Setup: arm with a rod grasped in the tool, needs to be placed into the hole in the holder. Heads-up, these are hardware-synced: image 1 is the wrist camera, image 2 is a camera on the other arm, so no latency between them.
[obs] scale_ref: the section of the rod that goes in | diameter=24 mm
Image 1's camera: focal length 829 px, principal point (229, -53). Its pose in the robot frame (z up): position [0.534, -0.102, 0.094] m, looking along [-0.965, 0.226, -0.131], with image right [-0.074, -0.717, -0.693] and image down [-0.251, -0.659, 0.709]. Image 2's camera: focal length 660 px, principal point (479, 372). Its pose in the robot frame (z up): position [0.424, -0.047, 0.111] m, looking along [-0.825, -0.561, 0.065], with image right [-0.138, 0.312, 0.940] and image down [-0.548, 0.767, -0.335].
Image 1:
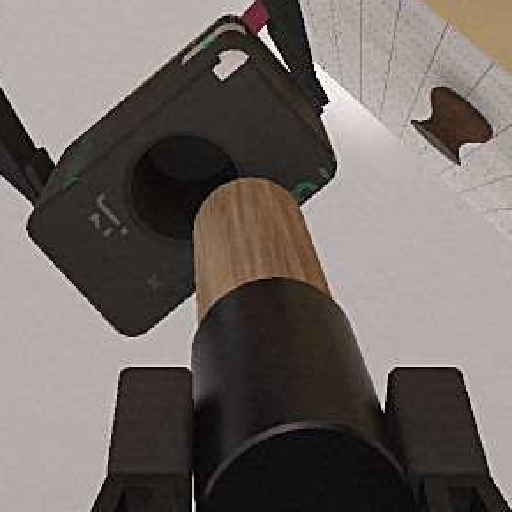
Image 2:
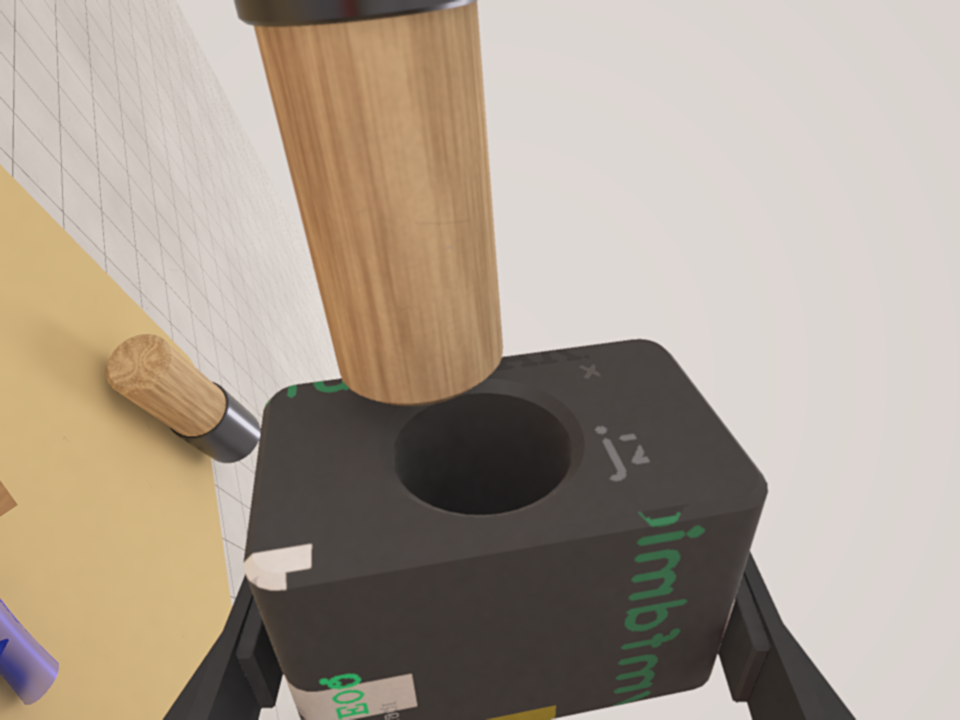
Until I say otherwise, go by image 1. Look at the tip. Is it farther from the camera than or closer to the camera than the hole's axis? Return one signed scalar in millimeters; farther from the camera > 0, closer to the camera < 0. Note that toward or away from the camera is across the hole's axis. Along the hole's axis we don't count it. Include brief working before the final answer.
Image 1: tip at (248, 227), hole at (184, 190)
Image 2: tip at (422, 364), hole at (481, 439)
Let g be the gap along the axis, d the offset away from image 1's camera, and s the offset to the right in image 1
s ≈ 14.0 mm
In image 1 it looks 6.3 mm out along the axis: 0.39 g + 0.92 d - 0.09 s = 6.3
In image 2 it looks 11.3 mm out along the axis: 0.75 g + 0.56 d + 0.35 s = 11.3
Solving: g = 3.5 mm, d = 6.7 mm
So: +6.7
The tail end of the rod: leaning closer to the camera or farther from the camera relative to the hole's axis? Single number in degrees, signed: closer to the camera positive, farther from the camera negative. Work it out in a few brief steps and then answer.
If it were straight, the rod would be seen about 25° from end-on
It's seen about 25° from end-on
Its tail end leans 25 - 25 = 0°
So: 0
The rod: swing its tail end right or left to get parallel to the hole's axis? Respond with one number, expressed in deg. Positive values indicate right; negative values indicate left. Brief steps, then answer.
Tip at (248, 227)
50 mm back along its center line: (276, 367)
If it were straight, that would be at (259, 370)
The difference has a component of 16.5 px right
At about 6.38 px/mm, that's 16.5 / 6.38 = 2.6 mm
Its tail end leans asin(2.6 / 50) = 3° that way, so its tip points left
So: -3
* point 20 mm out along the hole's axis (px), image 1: (180, 231)
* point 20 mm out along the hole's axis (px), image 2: (476, 309)
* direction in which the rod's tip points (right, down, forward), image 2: [0.08, 0.82, 0.57]
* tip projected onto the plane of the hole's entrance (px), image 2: (424, 382)
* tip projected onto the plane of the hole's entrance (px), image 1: (248, 220)
